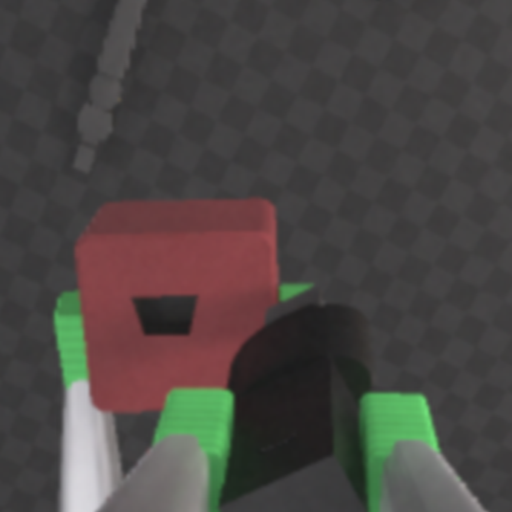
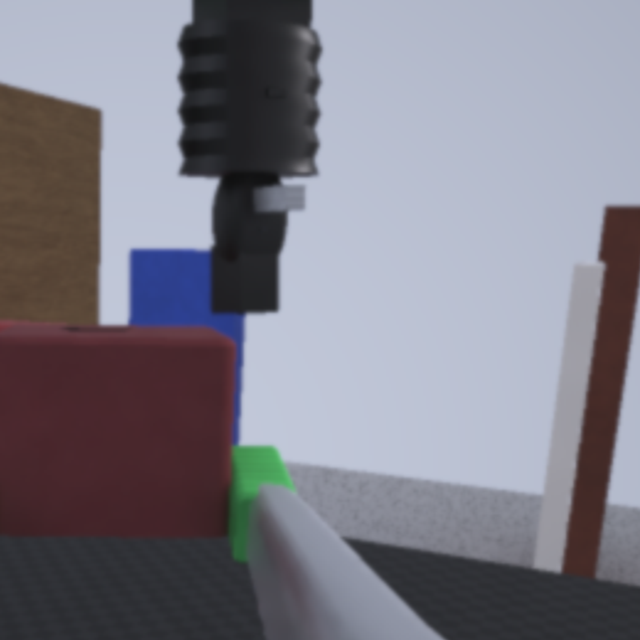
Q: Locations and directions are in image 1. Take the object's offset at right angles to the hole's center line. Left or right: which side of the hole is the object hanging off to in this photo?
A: right
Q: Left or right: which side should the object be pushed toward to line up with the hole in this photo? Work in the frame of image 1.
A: left
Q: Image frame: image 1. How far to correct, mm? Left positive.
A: 26.5 mm
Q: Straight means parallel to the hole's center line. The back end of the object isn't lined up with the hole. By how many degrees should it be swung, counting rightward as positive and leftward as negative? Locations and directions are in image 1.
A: +1.8°
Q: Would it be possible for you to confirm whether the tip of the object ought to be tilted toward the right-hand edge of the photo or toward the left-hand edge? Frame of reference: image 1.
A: It ought to be tilted toward the left-hand edge.
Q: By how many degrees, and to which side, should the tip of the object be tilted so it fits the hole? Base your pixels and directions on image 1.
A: 1.8° to the left
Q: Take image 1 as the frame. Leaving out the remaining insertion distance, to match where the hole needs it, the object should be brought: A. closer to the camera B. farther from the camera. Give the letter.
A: B
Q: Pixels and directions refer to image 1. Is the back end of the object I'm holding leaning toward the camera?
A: No.
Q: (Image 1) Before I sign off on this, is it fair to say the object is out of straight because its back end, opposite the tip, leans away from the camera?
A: Yes
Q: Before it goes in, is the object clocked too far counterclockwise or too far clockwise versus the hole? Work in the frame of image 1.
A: counterclockwise
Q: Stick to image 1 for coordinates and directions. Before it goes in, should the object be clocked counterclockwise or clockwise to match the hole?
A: clockwise
